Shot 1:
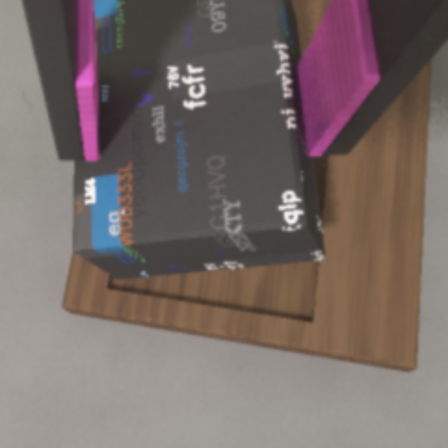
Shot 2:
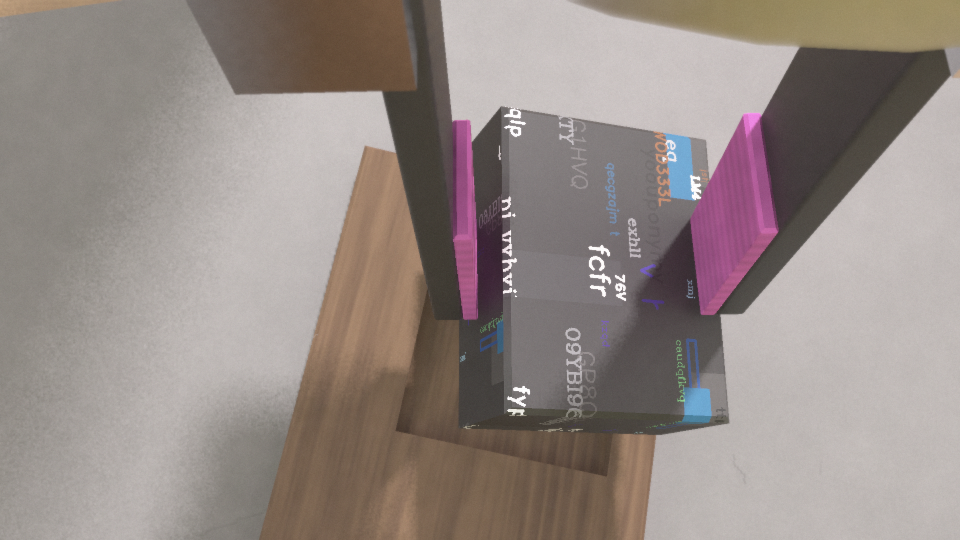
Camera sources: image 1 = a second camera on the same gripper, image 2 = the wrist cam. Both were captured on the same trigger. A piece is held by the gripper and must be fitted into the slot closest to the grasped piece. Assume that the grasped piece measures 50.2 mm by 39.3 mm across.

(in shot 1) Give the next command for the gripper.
Tilt the piece's top 10.9 deg right and 3.5 deg toward the camera, pivoting on its lower end. Roll it 11.6 deg clockwise, as seen from its top. Then push it straight in.
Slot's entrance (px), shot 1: (224, 182)
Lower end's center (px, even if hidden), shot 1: (210, 146)
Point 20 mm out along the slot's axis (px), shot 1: (219, 152)
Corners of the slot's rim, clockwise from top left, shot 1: (148, 64), (335, 81), (313, 322), (106, 288)
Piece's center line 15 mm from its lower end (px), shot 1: (189, 116)
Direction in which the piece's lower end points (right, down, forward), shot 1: [0.37, 0.40, 0.84]
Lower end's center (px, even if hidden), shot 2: (557, 296)
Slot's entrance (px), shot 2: (525, 325)
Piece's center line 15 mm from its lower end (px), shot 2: (593, 275)
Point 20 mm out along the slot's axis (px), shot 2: (545, 298)
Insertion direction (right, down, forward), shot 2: [-0.15, 0.32, 0.94]
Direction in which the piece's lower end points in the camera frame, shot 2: [-0.33, 0.26, 0.90]
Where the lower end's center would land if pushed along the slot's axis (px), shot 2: (532, 327)
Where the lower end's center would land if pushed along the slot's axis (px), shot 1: (216, 181)
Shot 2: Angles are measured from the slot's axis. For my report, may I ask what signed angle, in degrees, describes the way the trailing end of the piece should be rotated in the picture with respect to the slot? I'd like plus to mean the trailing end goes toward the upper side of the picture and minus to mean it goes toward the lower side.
+2.4°
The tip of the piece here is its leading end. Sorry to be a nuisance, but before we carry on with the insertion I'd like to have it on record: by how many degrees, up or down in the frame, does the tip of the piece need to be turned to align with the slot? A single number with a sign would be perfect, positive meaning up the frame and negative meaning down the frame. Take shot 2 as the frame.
-2.4°
